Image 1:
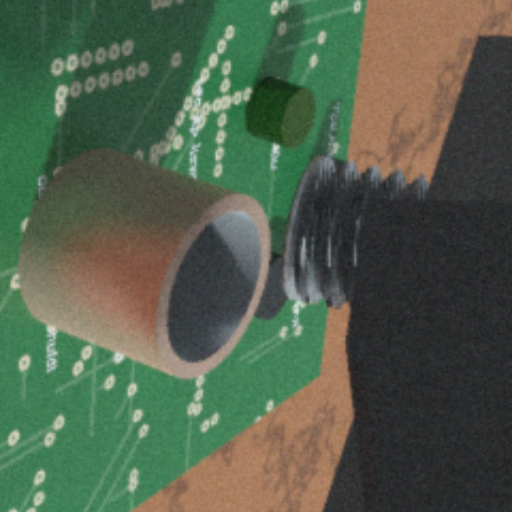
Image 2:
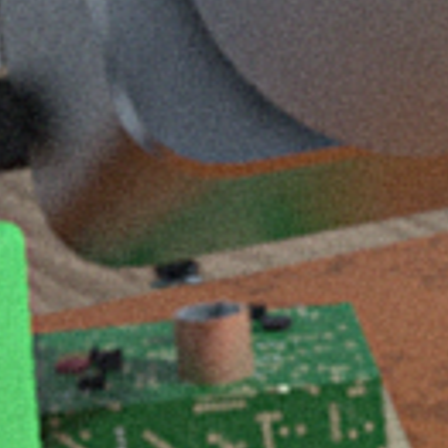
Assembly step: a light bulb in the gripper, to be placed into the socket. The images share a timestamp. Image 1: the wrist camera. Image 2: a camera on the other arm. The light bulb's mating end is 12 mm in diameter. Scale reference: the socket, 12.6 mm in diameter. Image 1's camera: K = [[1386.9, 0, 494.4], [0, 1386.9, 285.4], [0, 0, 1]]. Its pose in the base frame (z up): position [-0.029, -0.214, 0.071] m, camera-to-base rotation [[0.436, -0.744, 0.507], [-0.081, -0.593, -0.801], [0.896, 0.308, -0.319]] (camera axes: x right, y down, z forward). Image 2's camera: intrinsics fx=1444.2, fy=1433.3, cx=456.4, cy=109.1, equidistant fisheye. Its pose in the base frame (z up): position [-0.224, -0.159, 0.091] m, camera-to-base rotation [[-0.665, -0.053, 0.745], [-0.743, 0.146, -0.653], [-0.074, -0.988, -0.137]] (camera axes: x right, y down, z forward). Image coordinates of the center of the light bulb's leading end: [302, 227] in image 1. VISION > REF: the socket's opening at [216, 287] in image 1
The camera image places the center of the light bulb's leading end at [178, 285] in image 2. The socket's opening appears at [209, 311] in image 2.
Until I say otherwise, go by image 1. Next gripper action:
Tilt the light bulb's back end 8.2 degrees down in the image and 13.3 degrees toward the camera, pivoting on its leading end. Shift the light bulb 6.7 mm down in the image and 0.6 mm toward the camera. Then slide it straight in.
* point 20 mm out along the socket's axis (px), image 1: [440, 370]
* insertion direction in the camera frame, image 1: [-0.90, -0.31, 0.32]
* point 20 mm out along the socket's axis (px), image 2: [198, 214]
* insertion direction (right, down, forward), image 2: [0.07, 0.99, 0.14]
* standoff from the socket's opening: 5.0 mm
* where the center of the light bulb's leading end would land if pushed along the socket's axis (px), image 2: [181, 309]
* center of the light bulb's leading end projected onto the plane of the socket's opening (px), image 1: [249, 208]
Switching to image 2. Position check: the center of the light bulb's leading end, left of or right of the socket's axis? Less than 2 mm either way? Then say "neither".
left
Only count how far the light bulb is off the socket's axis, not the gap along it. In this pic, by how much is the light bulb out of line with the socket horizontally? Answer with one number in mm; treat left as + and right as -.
+5.5 mm
